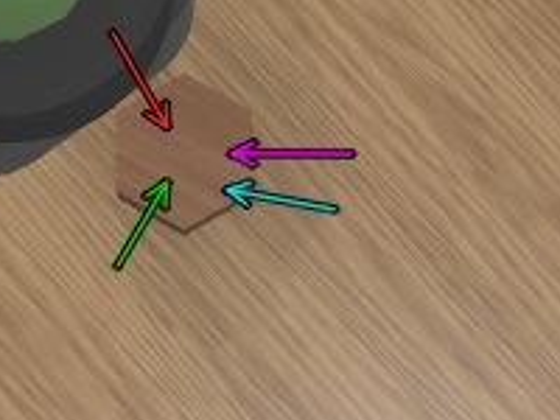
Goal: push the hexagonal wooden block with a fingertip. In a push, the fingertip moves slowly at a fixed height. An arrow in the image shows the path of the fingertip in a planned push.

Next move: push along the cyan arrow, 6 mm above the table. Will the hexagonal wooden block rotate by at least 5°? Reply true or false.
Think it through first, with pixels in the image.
The push goes from [335, 209] to [227, 189].
In the image, it goes mostly left.
The center of mass is at [184, 156].
The push's line passes below the center of mass.
Pushing left, below the center of mass, turns it clockwise.
Answer: true
